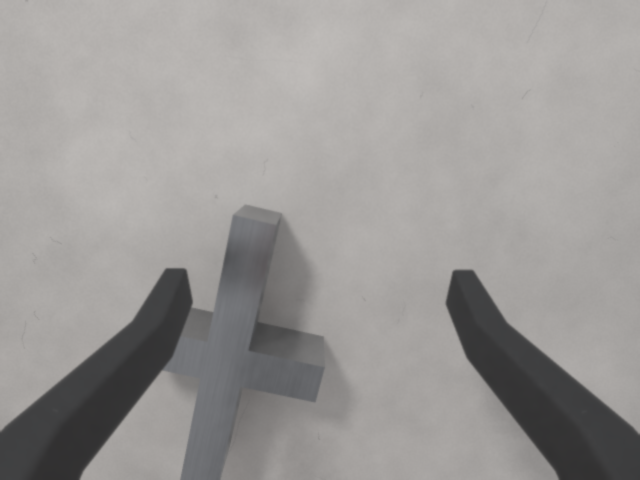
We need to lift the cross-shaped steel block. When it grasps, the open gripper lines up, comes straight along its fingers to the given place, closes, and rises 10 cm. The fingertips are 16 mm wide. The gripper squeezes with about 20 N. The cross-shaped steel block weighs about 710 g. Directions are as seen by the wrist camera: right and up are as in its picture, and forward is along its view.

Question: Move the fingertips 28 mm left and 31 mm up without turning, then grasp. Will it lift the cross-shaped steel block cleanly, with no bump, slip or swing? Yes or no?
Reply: No
